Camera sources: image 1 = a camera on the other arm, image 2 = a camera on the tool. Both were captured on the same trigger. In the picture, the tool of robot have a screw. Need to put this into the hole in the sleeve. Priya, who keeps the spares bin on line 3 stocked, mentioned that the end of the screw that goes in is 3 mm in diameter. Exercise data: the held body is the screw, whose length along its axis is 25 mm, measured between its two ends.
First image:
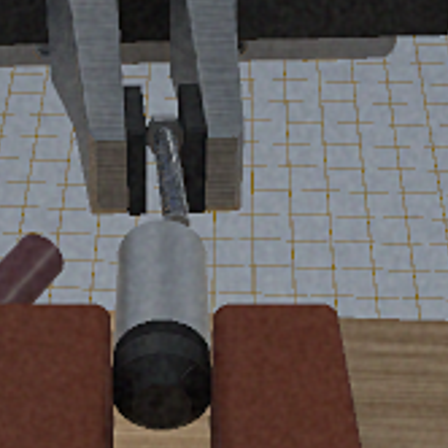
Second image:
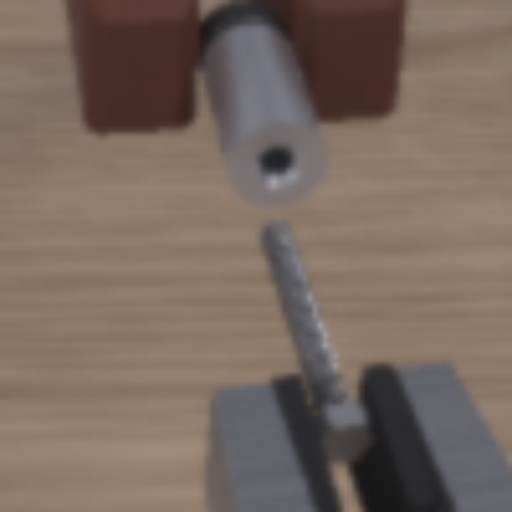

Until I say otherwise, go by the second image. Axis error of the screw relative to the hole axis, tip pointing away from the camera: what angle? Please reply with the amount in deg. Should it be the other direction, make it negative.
-5.0
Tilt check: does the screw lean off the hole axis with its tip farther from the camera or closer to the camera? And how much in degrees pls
closer, 5.0°
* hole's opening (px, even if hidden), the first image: (161, 257)
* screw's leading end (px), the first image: (177, 225)
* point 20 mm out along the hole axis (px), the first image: (161, 161)
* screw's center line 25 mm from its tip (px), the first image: (164, 131)
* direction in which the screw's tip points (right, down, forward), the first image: [0.06, 0.57, -0.82]
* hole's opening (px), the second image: (278, 166)
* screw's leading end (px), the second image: (274, 231)
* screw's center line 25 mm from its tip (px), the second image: (344, 442)
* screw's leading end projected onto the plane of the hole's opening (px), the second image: (259, 178)
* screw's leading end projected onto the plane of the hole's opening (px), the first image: (177, 266)
